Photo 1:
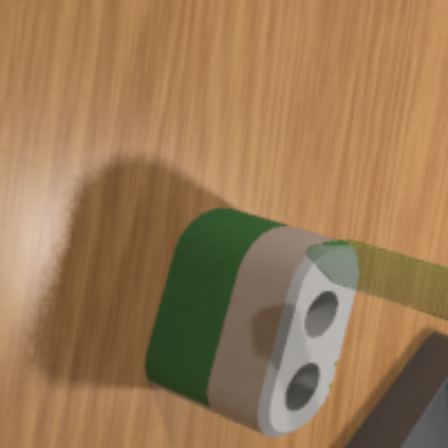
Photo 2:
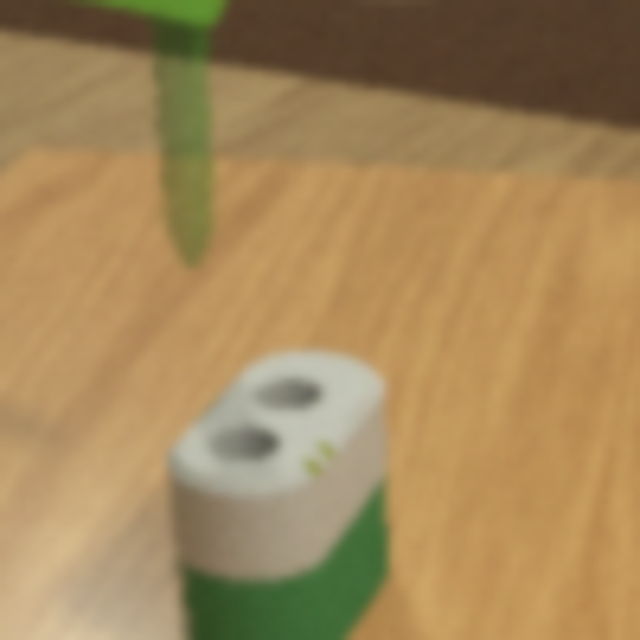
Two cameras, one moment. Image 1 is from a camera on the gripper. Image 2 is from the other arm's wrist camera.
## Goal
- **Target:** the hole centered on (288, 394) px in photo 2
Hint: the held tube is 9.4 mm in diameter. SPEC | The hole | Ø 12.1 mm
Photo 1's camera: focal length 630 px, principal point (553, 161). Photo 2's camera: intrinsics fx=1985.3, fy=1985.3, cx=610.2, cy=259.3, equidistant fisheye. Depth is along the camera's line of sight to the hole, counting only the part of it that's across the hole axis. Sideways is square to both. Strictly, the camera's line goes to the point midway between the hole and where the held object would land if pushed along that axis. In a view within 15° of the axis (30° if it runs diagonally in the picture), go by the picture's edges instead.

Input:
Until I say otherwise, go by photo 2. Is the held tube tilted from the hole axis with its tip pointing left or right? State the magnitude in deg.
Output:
0.0°
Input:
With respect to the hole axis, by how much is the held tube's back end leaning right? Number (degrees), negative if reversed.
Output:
0.0
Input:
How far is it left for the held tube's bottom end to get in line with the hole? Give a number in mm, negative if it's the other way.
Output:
-15.4
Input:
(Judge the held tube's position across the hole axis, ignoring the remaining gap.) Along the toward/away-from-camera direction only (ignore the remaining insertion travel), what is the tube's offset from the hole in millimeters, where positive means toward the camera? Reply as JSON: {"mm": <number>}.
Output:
{"mm": -28.8}
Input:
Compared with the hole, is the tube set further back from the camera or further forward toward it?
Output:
Further back
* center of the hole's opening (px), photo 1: (321, 314)
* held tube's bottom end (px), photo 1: (309, 250)
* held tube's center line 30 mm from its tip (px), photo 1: (433, 289)
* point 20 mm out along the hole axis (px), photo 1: (388, 337)
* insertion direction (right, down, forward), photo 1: [-0.92, -0.20, 0.32]
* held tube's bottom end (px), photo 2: (192, 267)
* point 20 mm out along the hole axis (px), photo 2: (282, 286)
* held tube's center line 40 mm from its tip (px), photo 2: (180, 54)
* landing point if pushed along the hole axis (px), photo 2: (196, 328)
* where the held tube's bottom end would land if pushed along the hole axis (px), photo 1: (265, 237)
